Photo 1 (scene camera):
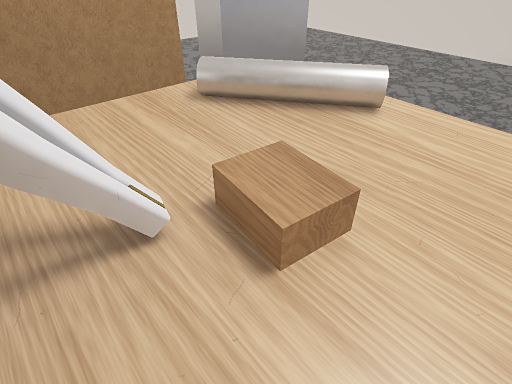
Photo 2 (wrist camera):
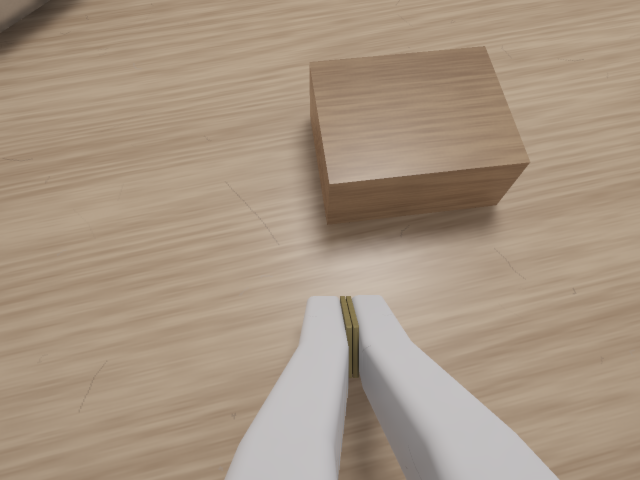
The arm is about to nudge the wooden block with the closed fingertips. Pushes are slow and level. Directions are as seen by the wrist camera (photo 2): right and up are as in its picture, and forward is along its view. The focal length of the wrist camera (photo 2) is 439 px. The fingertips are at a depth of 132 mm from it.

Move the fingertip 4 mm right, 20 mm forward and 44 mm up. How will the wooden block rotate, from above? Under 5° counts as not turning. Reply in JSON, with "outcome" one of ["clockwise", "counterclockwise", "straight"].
{"outcome": "clockwise"}
